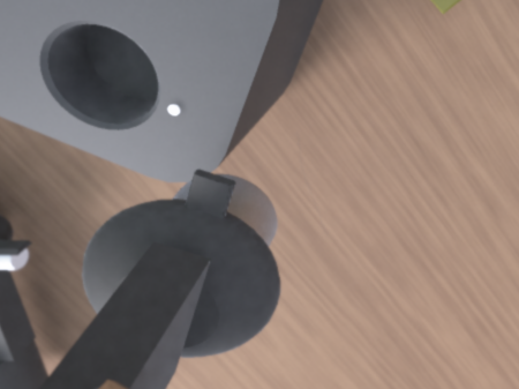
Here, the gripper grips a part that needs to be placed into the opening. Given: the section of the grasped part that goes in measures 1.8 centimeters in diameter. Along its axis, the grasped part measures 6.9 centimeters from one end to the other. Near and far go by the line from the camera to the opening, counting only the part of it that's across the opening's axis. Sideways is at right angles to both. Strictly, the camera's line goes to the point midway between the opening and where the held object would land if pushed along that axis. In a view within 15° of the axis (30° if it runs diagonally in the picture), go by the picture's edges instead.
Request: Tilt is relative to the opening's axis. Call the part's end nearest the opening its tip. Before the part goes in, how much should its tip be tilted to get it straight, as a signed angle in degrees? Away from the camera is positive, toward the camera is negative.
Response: -2°
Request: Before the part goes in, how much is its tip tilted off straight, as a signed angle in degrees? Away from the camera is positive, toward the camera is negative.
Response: +2°
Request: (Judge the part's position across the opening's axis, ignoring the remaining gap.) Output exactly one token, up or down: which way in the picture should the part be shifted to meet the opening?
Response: up
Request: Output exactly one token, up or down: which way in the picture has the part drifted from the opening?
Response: down
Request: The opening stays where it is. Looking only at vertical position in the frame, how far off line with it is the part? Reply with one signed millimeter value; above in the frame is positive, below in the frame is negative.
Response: -31.2 mm
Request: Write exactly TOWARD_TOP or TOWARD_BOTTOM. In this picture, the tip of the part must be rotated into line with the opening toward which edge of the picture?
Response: TOWARD_BOTTOM
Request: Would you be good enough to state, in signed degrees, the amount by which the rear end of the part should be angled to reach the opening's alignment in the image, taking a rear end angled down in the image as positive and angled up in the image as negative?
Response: -3°
